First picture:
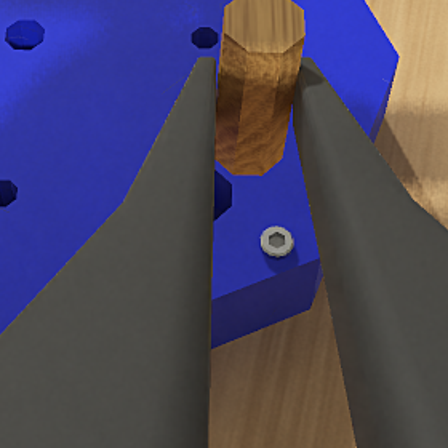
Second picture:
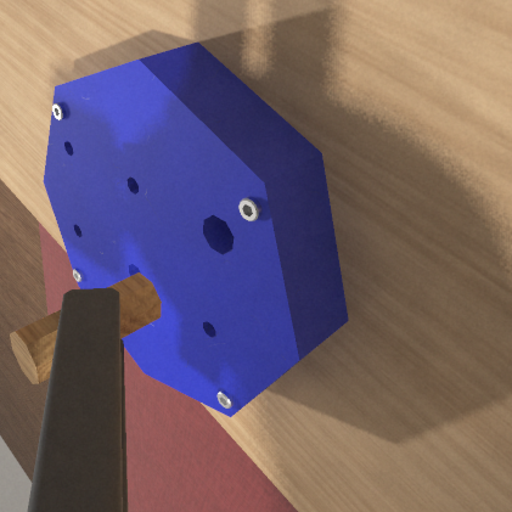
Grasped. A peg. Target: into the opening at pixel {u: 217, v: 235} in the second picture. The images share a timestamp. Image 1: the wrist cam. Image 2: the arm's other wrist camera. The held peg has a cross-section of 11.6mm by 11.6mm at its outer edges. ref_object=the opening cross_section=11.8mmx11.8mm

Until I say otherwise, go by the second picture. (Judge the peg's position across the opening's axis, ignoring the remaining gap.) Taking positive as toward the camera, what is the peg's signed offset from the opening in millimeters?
+14 mm
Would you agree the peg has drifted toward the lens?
Yes
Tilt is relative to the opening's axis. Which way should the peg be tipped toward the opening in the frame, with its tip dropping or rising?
rising
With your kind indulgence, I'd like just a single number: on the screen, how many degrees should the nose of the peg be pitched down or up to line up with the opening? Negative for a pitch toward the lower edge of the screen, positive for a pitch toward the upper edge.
+2.7°
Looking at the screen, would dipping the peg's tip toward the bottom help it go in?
No
